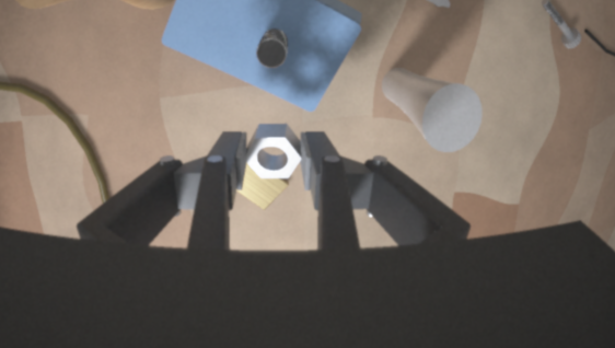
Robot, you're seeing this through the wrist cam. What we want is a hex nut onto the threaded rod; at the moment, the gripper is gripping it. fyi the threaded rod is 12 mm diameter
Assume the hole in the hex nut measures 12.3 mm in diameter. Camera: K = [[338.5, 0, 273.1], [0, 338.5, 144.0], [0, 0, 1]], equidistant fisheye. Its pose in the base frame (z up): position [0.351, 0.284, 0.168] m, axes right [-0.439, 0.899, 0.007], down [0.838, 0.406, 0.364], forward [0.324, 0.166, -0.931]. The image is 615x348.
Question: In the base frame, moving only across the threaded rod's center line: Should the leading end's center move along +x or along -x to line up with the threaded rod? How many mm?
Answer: 31.3 mm -x
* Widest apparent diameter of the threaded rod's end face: 31 px
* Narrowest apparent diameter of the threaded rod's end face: 29 px

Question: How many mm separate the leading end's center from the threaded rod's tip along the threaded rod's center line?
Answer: Unclear when looking along the axis: probably 0 to 7 mm. A look from the side would help.
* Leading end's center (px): [275, 143]

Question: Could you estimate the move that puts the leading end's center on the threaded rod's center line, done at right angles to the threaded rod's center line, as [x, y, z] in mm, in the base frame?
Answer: [-31.3, -17.2, 4.3]
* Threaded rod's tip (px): [271, 53]

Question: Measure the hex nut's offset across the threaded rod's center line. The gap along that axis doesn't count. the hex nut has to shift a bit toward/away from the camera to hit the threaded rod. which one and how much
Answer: toward, 35.4 mm

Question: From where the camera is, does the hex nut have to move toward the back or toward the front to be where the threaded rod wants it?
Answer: front

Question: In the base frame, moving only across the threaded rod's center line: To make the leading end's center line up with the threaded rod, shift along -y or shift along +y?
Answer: -y
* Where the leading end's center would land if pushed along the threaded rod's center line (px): [275, 138]
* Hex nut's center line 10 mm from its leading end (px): [272, 158]
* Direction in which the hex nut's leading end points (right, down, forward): [0.11, -0.59, 0.80]

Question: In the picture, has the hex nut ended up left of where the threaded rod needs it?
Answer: No

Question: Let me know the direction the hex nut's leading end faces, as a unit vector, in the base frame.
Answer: [-0.28, -0.01, -0.96]
